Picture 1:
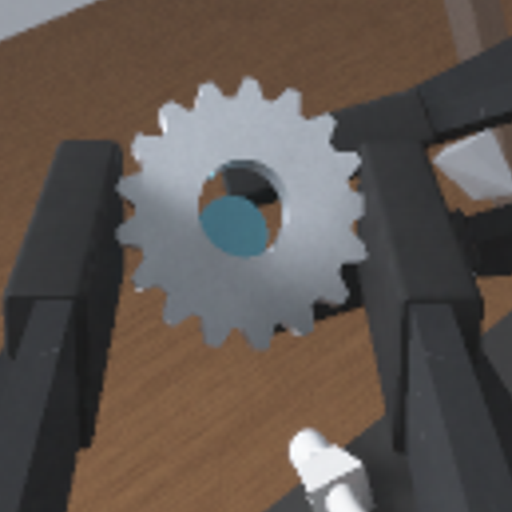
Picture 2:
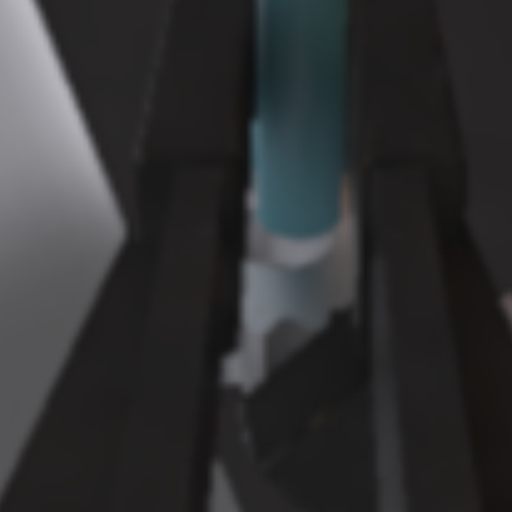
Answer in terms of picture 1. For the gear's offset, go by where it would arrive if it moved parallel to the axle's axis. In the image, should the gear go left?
Yes
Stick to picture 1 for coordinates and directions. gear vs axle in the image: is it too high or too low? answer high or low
high
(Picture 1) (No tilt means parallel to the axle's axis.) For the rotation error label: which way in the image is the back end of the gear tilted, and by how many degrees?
Right, 6°
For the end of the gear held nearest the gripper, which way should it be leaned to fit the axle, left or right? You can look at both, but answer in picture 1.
left
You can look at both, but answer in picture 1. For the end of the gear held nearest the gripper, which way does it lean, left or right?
right
